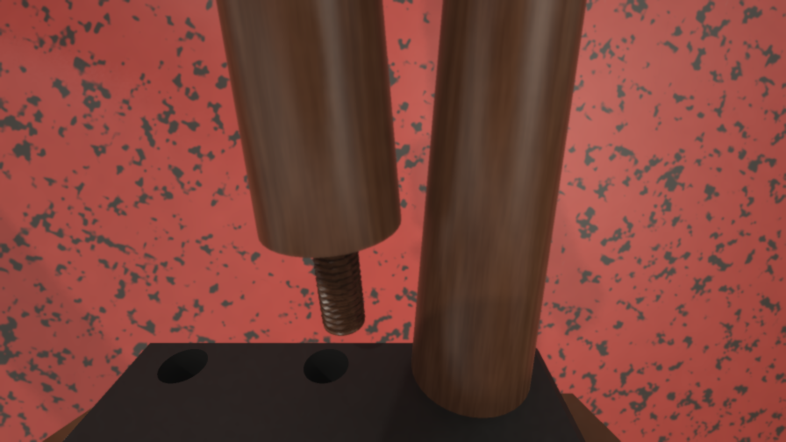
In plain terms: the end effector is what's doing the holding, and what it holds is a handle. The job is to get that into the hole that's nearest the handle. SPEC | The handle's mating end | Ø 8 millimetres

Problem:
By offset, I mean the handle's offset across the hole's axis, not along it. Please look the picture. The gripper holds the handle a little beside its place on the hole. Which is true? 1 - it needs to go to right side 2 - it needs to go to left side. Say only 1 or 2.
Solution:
2
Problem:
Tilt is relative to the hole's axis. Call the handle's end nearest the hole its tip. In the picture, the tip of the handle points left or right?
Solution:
right
